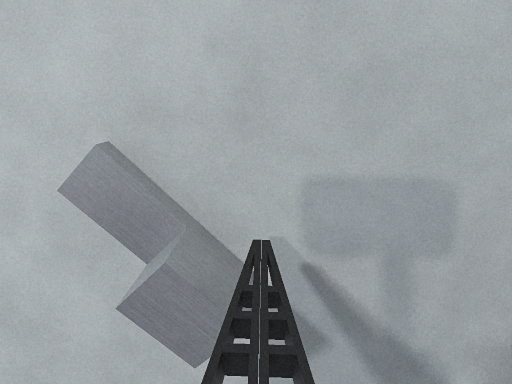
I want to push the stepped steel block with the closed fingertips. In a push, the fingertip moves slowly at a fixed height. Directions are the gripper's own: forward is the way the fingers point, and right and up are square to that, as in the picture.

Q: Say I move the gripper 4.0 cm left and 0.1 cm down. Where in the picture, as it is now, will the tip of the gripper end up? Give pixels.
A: [177, 243]

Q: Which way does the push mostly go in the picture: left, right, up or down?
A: left

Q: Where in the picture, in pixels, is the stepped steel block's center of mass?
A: [177, 265]

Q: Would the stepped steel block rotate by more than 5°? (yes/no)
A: yes
